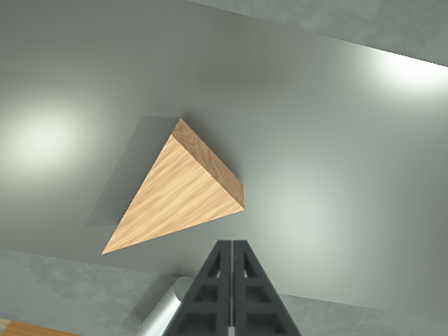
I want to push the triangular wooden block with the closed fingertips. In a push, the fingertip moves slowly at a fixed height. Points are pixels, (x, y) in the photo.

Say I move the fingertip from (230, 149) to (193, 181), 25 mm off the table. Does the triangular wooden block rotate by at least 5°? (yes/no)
no
